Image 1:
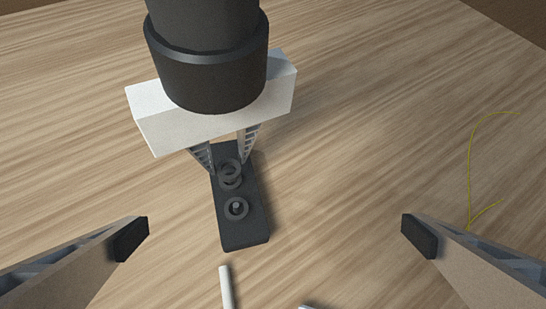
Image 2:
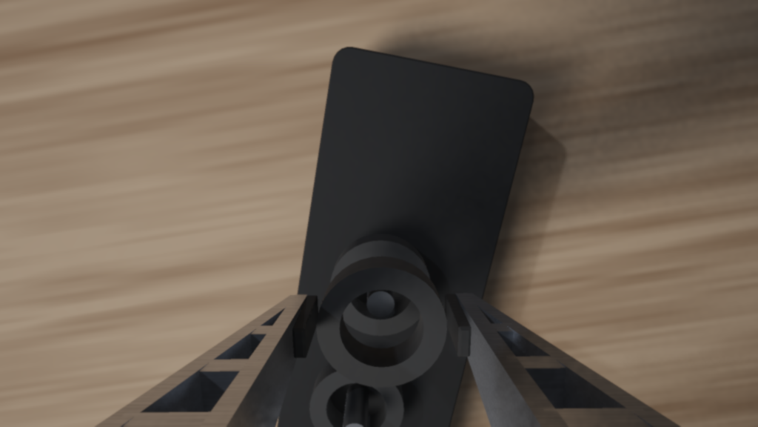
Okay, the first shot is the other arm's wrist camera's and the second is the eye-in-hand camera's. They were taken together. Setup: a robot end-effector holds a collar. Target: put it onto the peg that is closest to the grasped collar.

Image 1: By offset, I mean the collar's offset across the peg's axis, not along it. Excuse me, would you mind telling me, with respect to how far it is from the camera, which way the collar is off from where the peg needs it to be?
Too far from the camera

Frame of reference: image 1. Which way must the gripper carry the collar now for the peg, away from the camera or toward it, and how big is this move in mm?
Toward the camera, 0.9 mm.

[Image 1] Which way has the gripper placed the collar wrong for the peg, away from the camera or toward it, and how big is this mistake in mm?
Away from the camera, 0.9 mm.
